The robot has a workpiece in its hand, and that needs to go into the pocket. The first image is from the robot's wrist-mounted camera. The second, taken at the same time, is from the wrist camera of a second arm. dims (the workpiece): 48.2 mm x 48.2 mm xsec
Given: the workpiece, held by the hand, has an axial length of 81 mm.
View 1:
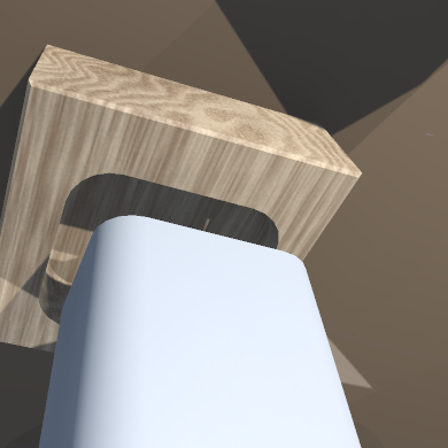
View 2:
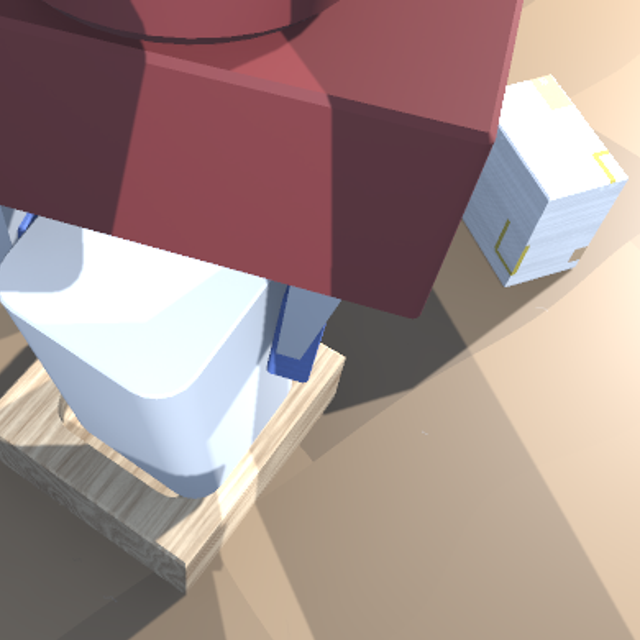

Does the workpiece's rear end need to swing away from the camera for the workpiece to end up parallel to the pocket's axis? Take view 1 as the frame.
No
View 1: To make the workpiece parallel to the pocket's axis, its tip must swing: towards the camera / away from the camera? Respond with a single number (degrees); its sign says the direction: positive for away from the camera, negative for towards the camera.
10
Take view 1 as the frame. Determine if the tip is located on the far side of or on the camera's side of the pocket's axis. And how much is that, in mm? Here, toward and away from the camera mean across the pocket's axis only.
2 mm to the far side
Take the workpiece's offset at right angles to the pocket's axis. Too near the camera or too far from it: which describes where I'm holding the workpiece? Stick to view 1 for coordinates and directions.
Too far from it.
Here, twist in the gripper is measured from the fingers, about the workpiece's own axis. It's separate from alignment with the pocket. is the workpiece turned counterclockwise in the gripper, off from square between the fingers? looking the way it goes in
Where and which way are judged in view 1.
no
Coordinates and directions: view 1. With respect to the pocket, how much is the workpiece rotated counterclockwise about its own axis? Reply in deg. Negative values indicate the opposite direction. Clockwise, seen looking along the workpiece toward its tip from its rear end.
-1
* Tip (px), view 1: (173, 295)
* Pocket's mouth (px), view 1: (152, 273)
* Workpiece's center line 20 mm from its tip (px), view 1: (177, 379)
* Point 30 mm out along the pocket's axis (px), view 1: (159, 384)
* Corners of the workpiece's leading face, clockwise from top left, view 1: (105, 206), (318, 259), (222, 358), (58, 323)
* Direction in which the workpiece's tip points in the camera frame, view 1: [0.06, -0.66, 0.75]
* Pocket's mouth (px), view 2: (168, 395)
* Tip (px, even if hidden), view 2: (183, 393)
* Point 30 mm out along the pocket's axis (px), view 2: (166, 339)
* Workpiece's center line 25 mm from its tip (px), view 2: (173, 360)
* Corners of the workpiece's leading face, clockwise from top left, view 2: (166, 288), (302, 372), (202, 509), (67, 414)
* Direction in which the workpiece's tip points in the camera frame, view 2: [0.15, 0.34, 0.93]
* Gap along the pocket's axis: 6 mm
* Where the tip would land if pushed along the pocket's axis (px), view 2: (183, 403)
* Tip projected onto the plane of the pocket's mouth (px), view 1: (171, 277)
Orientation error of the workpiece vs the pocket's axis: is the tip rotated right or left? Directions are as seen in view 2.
Right
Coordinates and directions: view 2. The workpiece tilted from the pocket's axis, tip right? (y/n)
Yes
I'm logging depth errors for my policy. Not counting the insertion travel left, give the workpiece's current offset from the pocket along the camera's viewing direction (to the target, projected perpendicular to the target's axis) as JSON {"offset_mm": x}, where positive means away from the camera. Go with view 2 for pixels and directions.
{"offset_mm": -3}
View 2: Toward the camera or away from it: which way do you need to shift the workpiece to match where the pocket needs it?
Away
